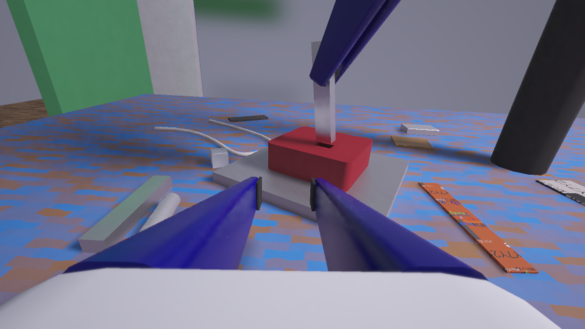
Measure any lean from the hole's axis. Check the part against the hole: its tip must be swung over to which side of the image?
Left
